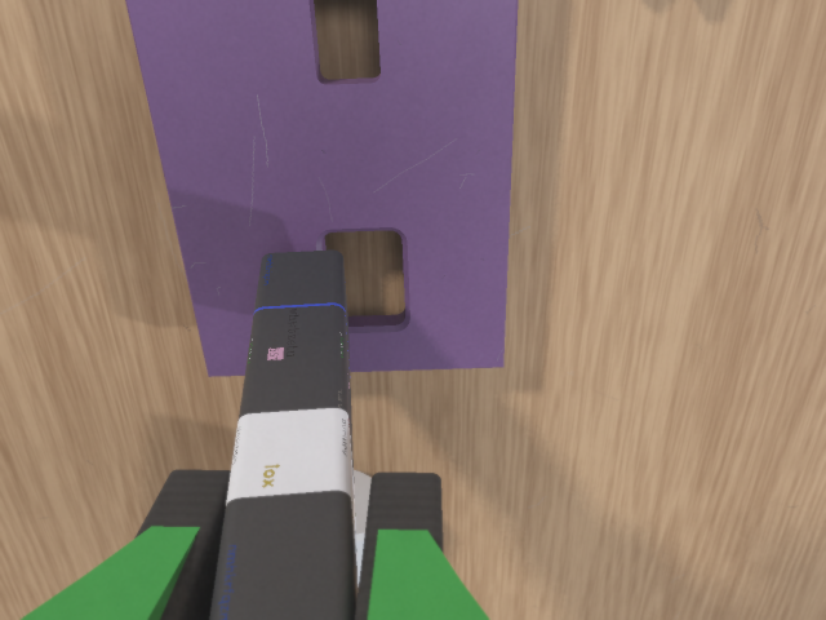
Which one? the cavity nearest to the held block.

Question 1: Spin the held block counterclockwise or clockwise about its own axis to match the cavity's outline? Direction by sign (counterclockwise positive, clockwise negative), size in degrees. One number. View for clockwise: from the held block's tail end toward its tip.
2
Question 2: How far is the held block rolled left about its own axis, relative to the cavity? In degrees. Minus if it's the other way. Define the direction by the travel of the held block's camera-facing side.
-2
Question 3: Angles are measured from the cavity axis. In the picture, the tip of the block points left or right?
left
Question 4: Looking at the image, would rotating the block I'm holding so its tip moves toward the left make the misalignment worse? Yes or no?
Yes
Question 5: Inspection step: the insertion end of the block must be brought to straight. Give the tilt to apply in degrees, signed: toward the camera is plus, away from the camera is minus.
-9°
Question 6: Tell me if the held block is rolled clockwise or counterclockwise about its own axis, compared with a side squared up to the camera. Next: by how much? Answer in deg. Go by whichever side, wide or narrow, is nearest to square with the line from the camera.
7 degrees counterclockwise
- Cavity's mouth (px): [364, 282]
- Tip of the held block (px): [307, 295]
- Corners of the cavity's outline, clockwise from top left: [319, 234], [401, 231], [405, 327], [330, 330]
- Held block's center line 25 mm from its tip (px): [302, 394]
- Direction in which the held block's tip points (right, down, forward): [-0.10, -0.62, 0.78]
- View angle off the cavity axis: 26 degrees
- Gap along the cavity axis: 5.3 mm
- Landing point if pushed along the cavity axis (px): [310, 282]
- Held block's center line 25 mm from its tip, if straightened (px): [283, 372]
